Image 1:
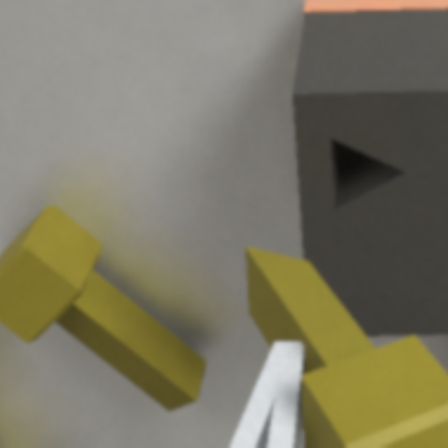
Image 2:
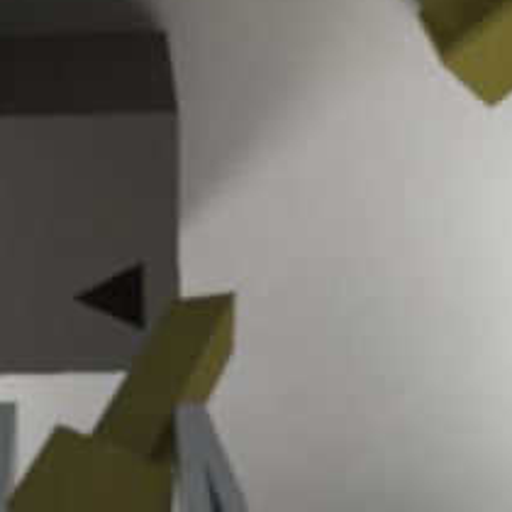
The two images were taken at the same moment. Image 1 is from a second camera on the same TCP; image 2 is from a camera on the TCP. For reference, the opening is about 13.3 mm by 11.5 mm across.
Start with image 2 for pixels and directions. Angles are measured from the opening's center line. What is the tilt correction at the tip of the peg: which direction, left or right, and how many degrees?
Left, 28°

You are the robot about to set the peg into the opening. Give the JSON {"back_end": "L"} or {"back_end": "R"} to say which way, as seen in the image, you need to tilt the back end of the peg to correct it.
{"back_end": "R"}

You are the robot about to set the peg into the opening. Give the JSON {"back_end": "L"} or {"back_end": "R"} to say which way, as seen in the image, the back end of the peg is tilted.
{"back_end": "L"}

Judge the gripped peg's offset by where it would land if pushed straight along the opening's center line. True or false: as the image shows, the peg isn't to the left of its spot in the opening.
True

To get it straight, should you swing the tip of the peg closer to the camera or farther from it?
farther

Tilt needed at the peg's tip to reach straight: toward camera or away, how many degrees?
Away, 4°

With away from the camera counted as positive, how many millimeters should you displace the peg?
7 mm

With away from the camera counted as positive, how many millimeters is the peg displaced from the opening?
-7 mm
